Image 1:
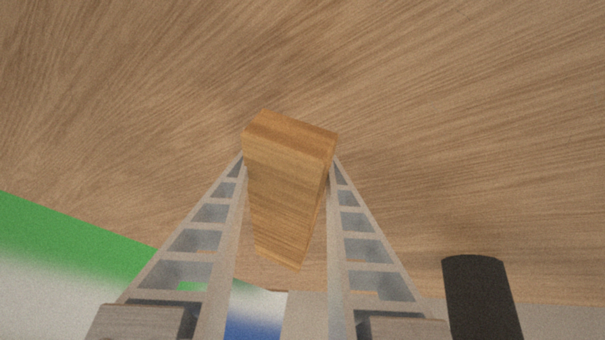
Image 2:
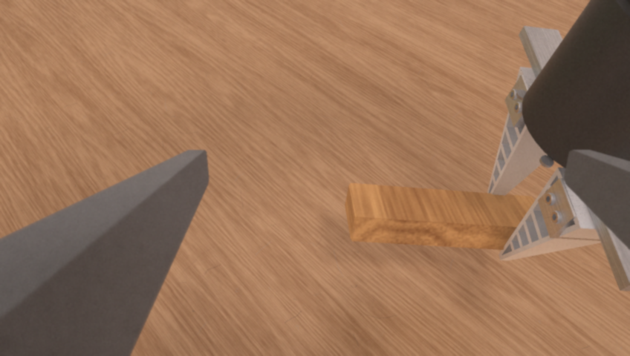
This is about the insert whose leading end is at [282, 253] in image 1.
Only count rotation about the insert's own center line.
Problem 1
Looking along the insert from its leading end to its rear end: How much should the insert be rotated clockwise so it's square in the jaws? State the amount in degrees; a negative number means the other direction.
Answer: 22
